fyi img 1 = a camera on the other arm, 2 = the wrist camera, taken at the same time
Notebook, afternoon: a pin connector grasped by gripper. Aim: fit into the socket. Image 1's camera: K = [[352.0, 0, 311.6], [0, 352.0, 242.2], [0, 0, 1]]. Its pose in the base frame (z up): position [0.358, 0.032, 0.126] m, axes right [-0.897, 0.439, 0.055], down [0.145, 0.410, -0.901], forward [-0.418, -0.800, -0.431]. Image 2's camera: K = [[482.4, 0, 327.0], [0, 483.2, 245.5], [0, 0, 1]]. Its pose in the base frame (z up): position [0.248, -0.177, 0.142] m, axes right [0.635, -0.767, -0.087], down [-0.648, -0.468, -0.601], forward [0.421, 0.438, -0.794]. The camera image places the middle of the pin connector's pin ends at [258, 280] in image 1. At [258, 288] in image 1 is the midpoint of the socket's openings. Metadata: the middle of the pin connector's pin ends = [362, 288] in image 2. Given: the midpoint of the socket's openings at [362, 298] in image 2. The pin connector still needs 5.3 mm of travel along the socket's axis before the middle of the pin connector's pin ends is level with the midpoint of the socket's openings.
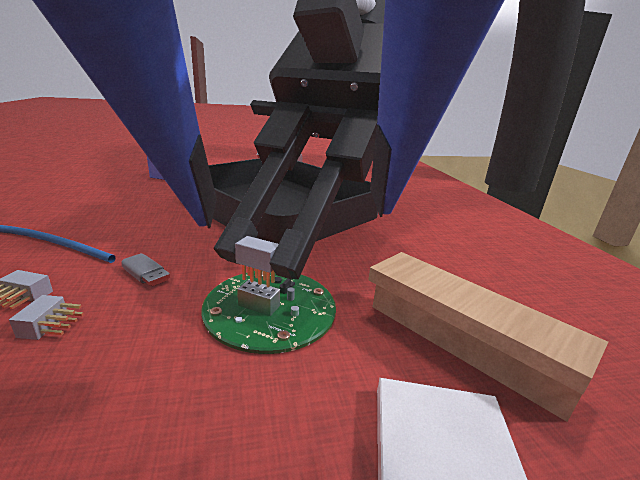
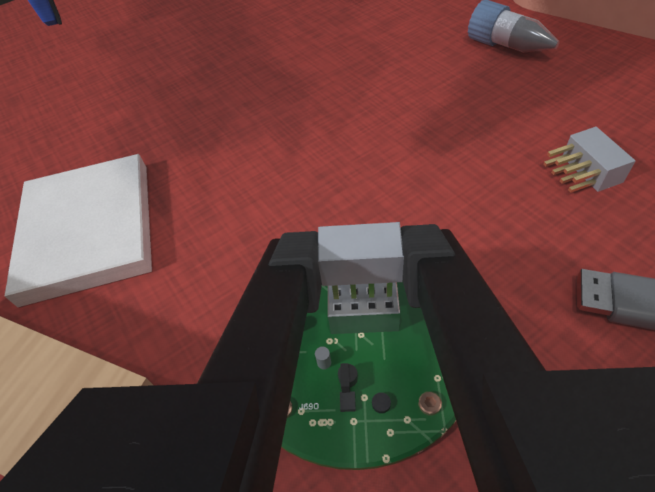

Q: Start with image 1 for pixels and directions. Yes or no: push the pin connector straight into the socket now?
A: Yes. It's lined up and straight, so guide it straight in.
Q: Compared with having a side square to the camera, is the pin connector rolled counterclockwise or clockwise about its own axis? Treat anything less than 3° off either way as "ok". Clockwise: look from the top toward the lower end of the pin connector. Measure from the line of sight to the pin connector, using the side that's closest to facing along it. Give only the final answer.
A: Clockwise
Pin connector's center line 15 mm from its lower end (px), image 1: [258, 256]
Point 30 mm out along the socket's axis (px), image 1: [258, 240]
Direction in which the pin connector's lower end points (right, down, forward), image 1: [-0.06, 0.90, 0.43]
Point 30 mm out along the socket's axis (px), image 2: [359, 236]
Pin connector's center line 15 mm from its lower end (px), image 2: [360, 258]
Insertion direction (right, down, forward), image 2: [0.09, 0.60, 0.79]
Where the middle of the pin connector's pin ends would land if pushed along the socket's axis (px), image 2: [362, 297]
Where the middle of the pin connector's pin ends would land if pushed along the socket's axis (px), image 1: [258, 288]
